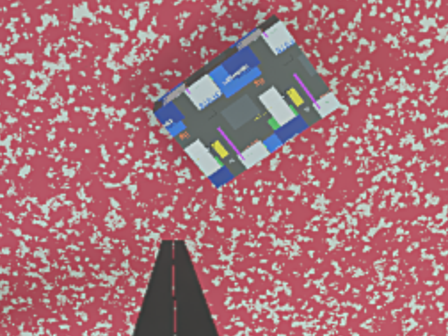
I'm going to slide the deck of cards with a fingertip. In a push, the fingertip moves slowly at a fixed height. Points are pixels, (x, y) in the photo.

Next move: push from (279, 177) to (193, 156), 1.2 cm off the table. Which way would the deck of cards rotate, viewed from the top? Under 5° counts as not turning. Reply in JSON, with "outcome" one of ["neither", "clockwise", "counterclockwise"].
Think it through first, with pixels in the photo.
In the photo, it goes mostly left.
The center of mass is at (245, 104).
The push's line passes below the center of mass.
Pushing left, below the center of mass, turns it clockwise.
Answer: {"outcome": "clockwise"}
